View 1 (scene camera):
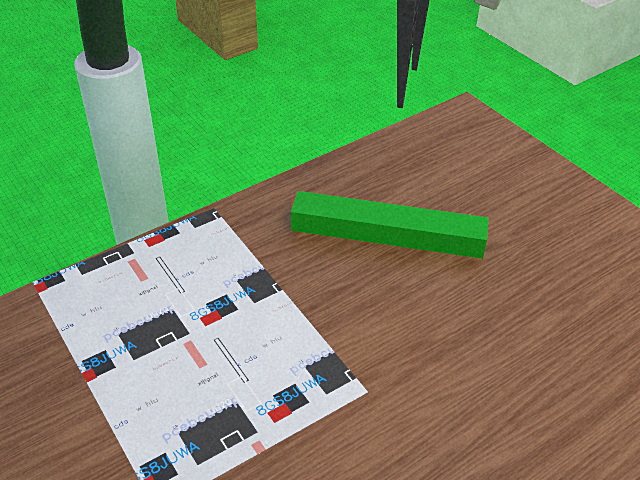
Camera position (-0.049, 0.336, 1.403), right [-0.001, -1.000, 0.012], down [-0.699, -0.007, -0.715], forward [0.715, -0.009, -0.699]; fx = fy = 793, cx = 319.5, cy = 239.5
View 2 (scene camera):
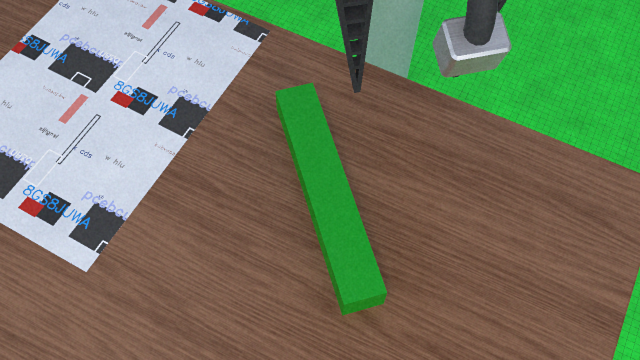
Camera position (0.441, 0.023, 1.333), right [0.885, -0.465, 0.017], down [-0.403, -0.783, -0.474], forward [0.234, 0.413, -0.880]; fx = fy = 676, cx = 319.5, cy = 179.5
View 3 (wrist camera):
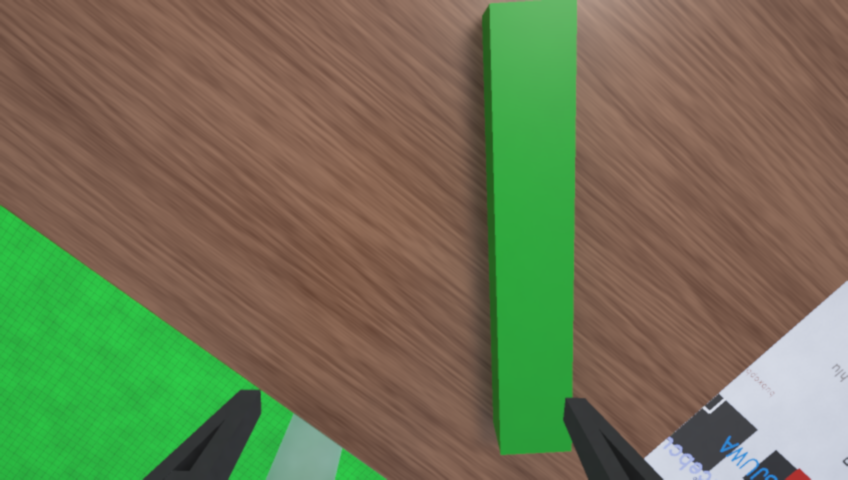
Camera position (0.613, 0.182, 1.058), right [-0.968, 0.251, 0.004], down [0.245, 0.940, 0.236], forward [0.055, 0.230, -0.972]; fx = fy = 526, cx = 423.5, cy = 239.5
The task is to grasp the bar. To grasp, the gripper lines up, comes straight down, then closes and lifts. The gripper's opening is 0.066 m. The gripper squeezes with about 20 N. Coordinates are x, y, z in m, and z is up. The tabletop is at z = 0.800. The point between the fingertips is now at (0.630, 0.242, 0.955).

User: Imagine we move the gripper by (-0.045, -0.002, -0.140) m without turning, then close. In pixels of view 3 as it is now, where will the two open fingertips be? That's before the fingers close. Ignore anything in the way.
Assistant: (438, 215) and (578, 219)

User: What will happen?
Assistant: It's held firmly, and lifts cleanly.

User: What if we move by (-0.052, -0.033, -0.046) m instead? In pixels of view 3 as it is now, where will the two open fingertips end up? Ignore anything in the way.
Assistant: (447, 169) and (679, 176)

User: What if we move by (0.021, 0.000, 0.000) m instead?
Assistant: (169, 423) and (470, 430)

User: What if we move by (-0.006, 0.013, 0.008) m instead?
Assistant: (297, 470) and (614, 477)

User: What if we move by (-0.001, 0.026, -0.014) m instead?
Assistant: (315, 459) and (574, 465)
